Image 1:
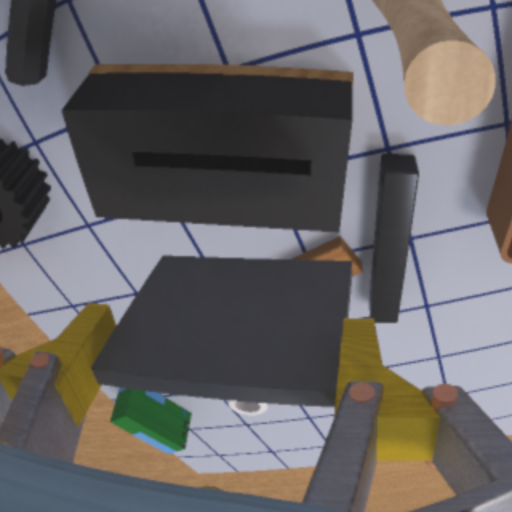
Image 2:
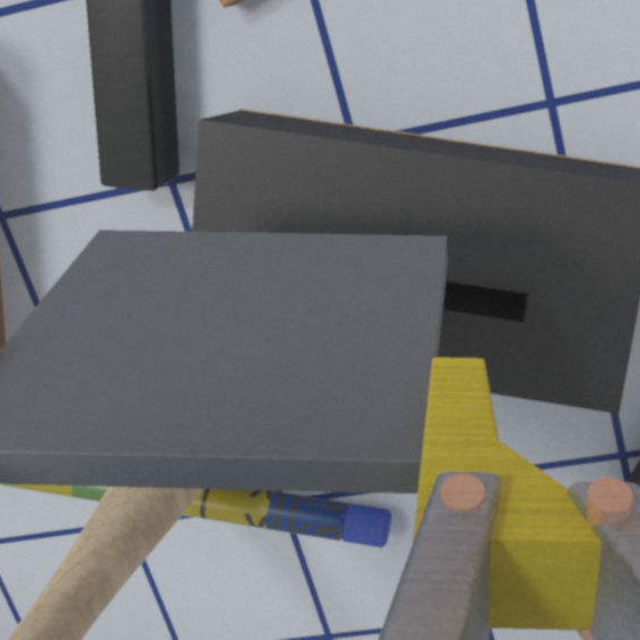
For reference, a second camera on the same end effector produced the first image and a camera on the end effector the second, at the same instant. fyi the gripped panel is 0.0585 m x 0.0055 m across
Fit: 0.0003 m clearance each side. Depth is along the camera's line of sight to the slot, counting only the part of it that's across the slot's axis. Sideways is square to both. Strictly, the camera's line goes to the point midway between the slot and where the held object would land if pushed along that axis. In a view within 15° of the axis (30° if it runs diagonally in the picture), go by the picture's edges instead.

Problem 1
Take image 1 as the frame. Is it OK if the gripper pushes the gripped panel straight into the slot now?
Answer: No. Tilt the gripped panel's rear end 8.9 deg right and 15.7 deg to the far side, pivoting on its leading end. Twist it 6.4 deg clockwise, as seen from its rear end. Shift the gripped panel 17.5 mm left and 10.2 mm to the near side. Then push it straight in.
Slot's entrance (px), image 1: (218, 163)
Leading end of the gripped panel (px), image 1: (254, 265)
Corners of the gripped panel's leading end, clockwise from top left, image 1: (162, 254), (352, 260), (352, 276), (166, 269)
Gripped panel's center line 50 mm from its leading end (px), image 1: (206, 390)
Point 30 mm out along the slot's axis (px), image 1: (199, 232)
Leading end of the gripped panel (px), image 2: (274, 246)
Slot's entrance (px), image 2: (383, 286)
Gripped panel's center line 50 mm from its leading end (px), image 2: (173, 472)
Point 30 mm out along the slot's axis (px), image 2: (350, 337)
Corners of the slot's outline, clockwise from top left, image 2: (245, 251), (527, 294), (523, 322), (243, 279)
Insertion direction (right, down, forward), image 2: [0.08, -0.19, 0.98]
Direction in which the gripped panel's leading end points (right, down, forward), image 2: [0.02, -0.48, 0.88]
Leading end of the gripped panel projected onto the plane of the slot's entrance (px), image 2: (320, 211)
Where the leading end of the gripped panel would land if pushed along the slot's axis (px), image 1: (265, 197)
